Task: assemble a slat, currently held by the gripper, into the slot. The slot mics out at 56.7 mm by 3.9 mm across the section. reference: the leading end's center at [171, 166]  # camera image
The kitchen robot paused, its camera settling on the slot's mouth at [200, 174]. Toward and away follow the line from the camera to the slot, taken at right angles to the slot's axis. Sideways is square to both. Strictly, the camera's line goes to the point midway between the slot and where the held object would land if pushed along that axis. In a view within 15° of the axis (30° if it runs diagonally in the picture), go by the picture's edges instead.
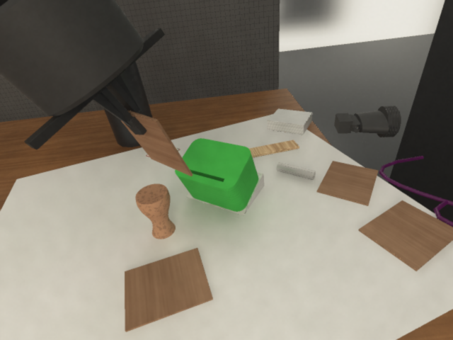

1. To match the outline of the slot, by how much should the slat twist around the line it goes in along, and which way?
Anticlockwise, 7.0°.
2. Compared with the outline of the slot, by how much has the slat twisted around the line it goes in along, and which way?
Clockwise, 7.0°.
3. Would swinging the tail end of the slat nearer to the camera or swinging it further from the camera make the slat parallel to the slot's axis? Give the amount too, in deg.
0.2° further
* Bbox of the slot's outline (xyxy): [178, 167, 224, 181]
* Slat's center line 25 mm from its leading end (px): [159, 150]
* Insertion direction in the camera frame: [0.27, 0.58, 0.77]
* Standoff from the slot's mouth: 30 mm
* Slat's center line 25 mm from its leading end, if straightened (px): [159, 150]
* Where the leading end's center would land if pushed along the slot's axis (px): [183, 183]
